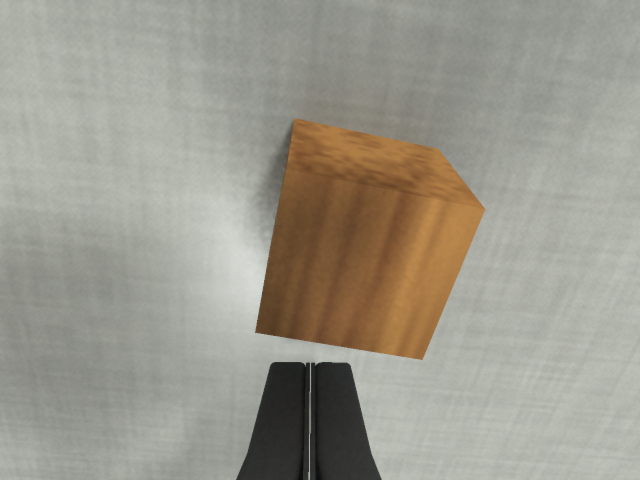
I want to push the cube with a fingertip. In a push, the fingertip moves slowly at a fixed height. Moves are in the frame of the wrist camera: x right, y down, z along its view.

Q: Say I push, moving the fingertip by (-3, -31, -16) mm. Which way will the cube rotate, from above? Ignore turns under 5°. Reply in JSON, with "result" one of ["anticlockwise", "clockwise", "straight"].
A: {"result": "clockwise"}
